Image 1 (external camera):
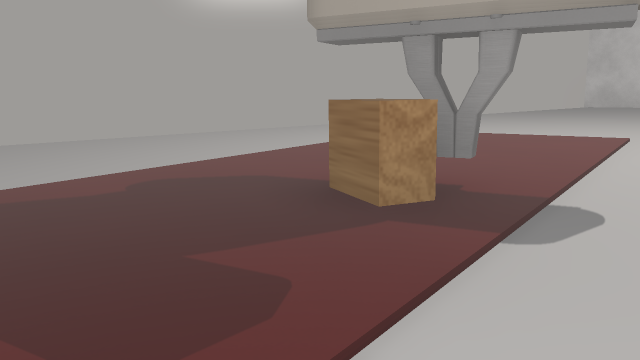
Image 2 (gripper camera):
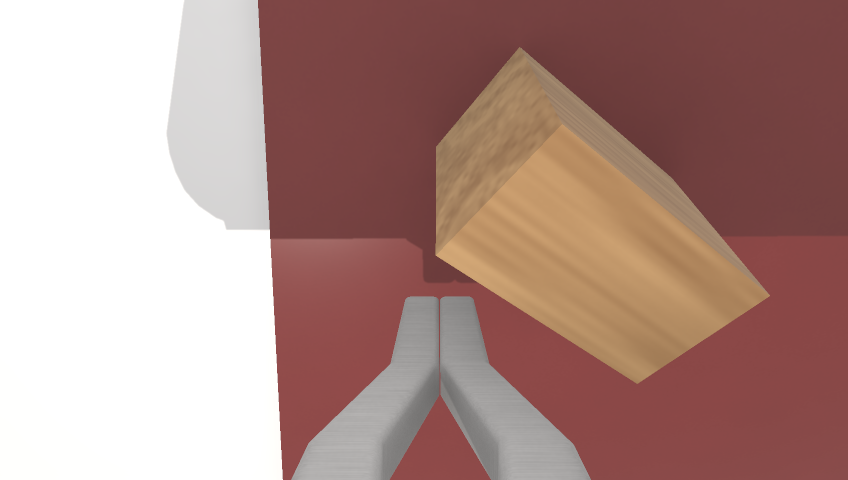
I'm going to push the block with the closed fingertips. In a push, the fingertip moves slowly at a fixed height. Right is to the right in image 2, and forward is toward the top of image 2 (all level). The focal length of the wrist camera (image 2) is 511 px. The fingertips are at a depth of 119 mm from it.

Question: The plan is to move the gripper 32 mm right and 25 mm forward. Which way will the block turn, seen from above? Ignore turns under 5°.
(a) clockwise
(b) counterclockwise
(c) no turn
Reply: b

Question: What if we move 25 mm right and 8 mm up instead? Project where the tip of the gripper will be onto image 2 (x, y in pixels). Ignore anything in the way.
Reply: (553, 342)

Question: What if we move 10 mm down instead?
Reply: (439, 288)

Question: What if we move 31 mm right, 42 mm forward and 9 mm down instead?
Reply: (595, 132)
